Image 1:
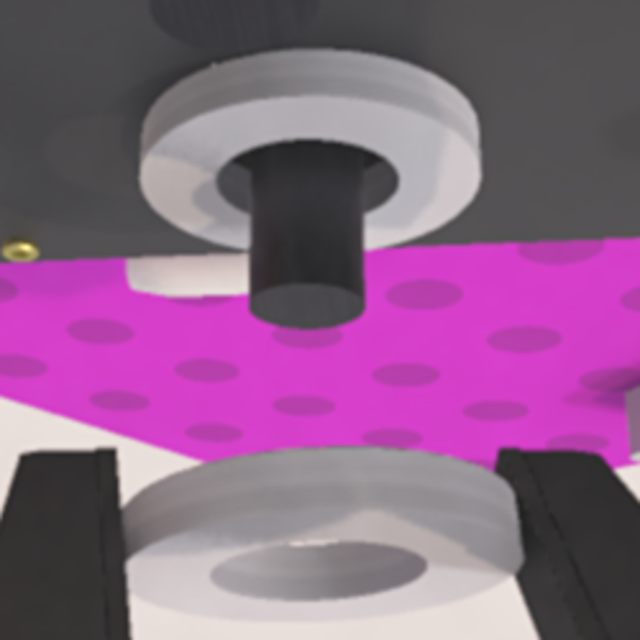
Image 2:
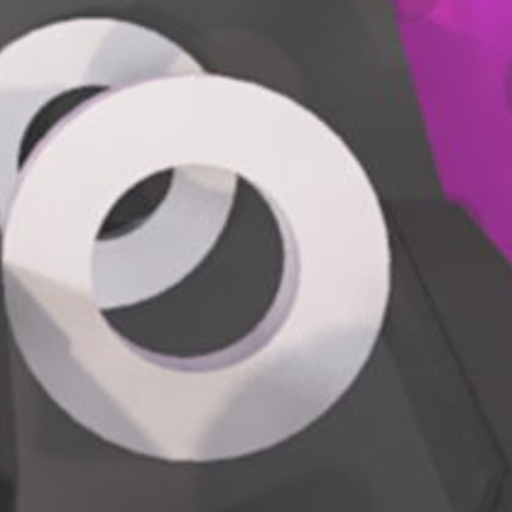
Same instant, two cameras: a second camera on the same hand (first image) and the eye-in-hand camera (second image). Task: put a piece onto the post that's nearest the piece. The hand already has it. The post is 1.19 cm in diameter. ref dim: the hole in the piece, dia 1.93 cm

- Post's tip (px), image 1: (306, 307)
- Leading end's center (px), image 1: (312, 513)
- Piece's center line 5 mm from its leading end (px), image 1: (317, 567)
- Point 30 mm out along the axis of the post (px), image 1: (305, 601)
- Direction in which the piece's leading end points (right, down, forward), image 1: [0.00, -0.88, 0.47]
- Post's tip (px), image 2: (122, 169)
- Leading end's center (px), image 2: (184, 257)
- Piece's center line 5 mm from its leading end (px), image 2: (194, 267)
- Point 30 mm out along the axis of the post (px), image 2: (196, 189)
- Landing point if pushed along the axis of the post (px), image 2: (127, 232)
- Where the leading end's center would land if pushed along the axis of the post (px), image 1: (312, 279)

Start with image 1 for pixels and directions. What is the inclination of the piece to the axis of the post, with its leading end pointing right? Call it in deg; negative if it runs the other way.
-5

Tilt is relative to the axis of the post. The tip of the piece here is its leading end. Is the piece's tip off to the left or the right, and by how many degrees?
The left, 5°

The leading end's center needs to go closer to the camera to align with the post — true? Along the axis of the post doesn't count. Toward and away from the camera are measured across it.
No

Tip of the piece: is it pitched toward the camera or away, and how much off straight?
Away, 2°

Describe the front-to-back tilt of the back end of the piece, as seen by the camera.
Leaning toward the camera

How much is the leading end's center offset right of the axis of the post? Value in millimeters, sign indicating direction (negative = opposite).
0.6

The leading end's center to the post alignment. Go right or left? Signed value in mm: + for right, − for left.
-0.6

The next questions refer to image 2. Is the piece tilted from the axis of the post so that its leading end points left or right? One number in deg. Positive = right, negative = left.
5

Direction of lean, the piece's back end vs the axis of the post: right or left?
Left
